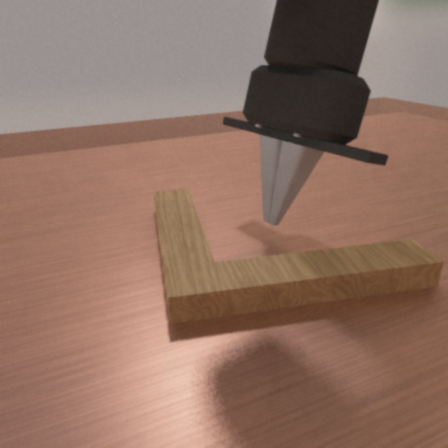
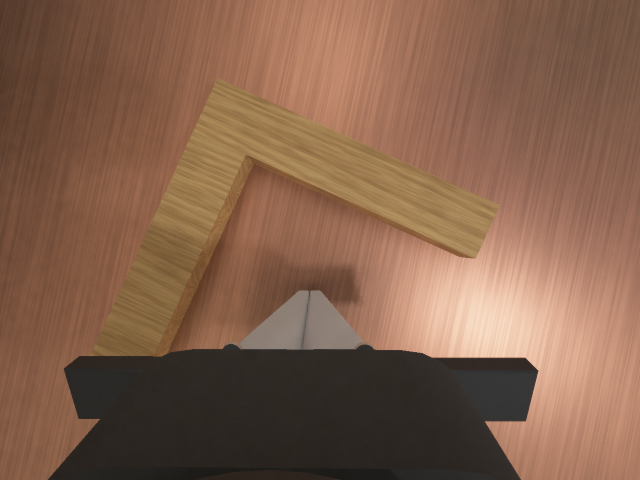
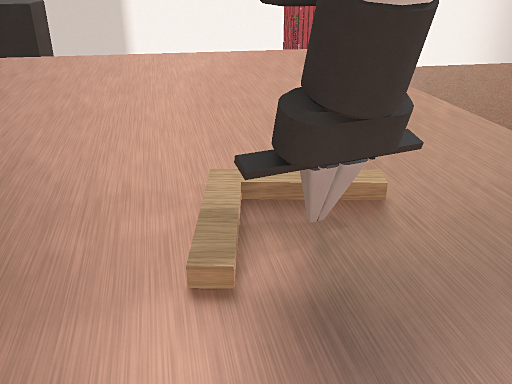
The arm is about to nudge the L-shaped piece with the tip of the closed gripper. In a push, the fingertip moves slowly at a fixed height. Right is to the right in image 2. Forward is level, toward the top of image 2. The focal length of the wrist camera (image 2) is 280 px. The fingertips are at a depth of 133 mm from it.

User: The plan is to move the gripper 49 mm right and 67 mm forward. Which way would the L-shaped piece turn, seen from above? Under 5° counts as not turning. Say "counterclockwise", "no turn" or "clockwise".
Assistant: counterclockwise
